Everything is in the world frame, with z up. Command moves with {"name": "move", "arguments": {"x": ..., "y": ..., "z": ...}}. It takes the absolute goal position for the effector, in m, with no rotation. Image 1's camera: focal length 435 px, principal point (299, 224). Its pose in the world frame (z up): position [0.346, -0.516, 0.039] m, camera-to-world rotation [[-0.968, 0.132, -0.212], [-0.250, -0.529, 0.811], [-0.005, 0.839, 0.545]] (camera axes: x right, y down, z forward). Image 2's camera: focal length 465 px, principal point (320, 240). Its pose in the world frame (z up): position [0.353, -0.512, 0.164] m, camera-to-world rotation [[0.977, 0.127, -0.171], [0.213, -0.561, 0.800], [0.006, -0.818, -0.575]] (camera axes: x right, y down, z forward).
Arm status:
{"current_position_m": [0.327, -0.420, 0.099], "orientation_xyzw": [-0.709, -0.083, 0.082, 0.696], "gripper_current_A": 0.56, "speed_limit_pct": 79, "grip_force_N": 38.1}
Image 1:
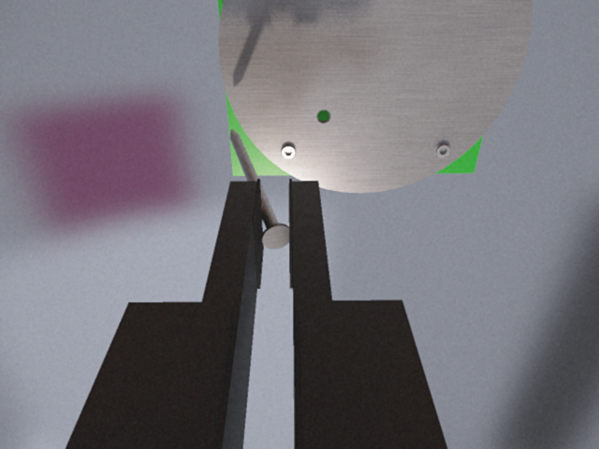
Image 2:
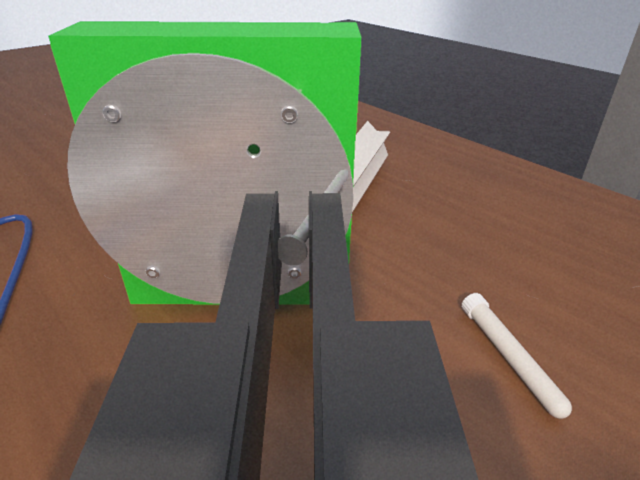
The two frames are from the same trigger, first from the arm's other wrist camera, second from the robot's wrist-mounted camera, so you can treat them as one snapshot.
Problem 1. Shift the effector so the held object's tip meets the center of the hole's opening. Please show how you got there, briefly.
Now at [0.327, -0.420, 0.099]
Move by [-0.035, 0.007, 0.000]
x: 0.327 - 0.035 = 0.292
y: -0.420 + 0.007 = -0.413
z: 0.099 + 0.000 = 0.099
=> {"name": "move", "arguments": {"x": 0.292, "y": -0.413, "z": 0.099}}
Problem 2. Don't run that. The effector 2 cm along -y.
{"name": "move", "arguments": {"x": 0.327, "y": -0.440, "z": 0.099}}
